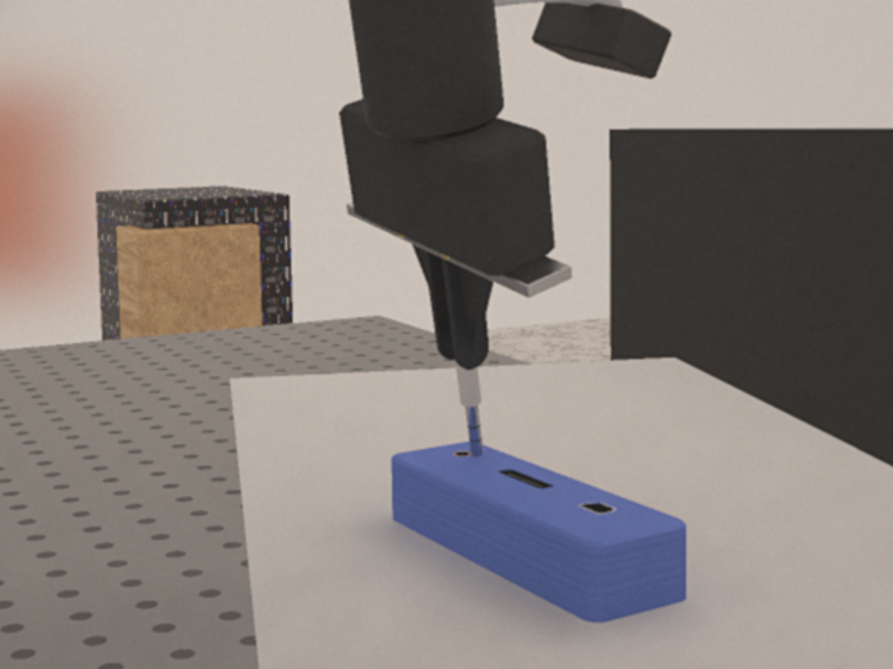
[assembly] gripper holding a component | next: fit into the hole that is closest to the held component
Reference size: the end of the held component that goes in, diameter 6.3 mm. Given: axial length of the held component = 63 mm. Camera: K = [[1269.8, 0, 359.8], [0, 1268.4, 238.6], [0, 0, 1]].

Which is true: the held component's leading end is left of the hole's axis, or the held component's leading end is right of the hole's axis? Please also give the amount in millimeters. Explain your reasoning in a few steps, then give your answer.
Leading end at (477, 454), hole at (462, 453)
Gap along the axis ≈ 2.2 mm
Pushed straight in, it lands at (477, 458)
Its miss has a component of 14.8 px right
Scale that way ≈ 2.08 px/mm
Offset = 14.8 / 2.08 = 7.1 mm
Answer: Right, 7.1 mm

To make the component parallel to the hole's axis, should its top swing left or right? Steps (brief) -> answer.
Leading end at (477, 454)
30 mm back along its center line: (470, 401)
If it were straight, that would be at (476, 392)
The difference has a component of 5.7 px left
At about 2.13 px/mm, that's 5.7 / 2.13 = 2.7 mm
Its top leans asin(2.7 / 30) = 5° that way, so its leading end points right
Answer: Right

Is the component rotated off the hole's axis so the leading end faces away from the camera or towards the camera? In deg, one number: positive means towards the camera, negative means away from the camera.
-19

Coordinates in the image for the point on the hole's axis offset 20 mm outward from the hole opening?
(461, 413)

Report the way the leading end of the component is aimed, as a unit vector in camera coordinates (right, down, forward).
[0.14, 0.90, 0.41]

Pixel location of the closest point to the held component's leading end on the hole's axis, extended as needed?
(462, 449)
